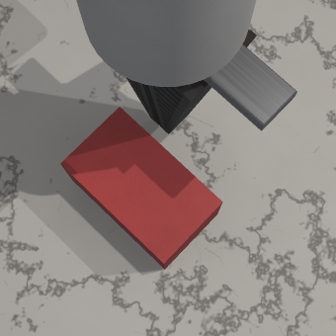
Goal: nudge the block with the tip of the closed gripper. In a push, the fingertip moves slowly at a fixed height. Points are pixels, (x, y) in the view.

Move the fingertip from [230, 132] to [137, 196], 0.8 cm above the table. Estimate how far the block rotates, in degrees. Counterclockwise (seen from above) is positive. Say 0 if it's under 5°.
0
